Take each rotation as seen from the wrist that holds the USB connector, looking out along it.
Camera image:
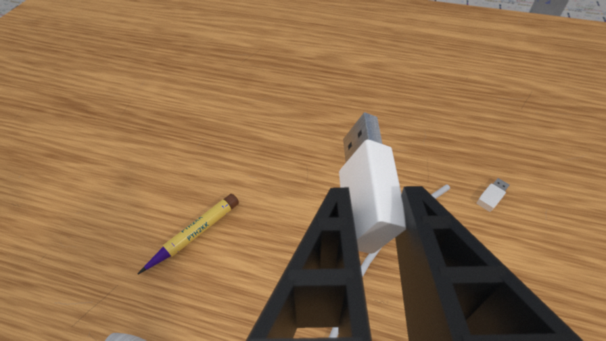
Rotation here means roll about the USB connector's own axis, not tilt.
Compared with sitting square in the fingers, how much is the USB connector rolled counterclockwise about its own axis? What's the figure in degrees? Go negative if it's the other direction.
-26
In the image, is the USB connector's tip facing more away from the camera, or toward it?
Away
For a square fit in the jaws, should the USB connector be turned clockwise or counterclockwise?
Counterclockwise
